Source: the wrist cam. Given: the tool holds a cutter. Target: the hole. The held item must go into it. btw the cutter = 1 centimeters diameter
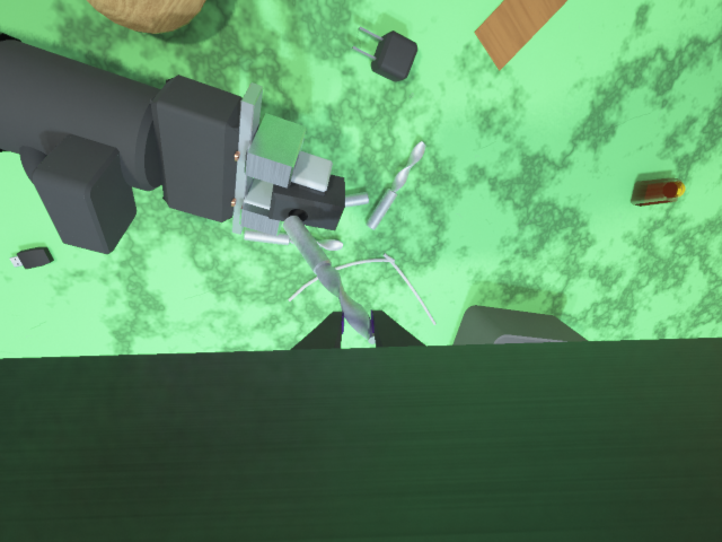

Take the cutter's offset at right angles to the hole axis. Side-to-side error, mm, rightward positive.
-4 mm

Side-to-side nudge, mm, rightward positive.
4 mm

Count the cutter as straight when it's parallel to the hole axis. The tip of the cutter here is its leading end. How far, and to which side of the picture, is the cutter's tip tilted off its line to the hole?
30° to the left

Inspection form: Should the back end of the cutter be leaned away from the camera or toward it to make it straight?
The back end should be leaned 8° away from the camera.
